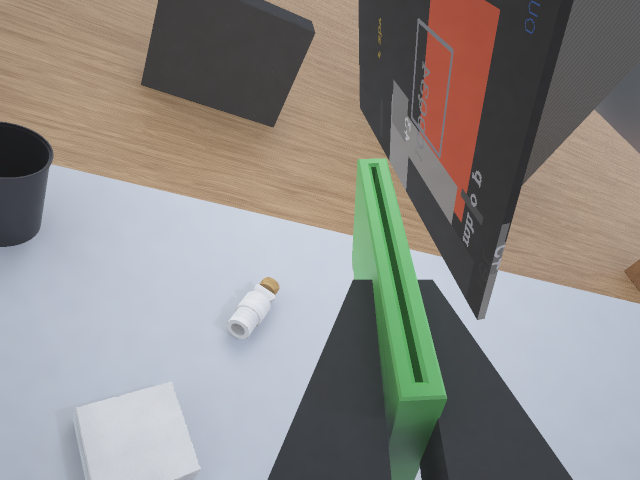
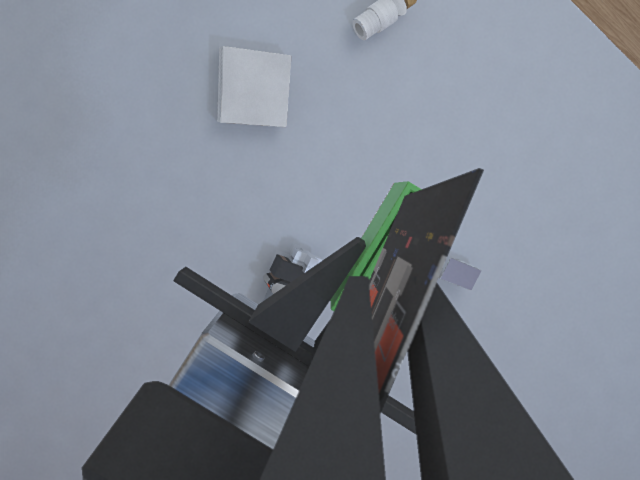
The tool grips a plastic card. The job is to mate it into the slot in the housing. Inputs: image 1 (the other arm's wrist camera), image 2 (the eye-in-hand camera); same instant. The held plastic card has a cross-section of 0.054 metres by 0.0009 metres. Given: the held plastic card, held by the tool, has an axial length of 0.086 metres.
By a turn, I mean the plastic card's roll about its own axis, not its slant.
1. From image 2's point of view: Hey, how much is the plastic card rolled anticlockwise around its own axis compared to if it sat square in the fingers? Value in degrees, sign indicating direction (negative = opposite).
-22

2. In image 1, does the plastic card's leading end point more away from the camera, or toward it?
Away

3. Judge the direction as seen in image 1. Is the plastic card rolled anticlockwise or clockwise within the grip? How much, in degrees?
Clockwise, 22°

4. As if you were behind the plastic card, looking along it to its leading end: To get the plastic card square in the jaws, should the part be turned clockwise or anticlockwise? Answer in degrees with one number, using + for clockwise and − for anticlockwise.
-22
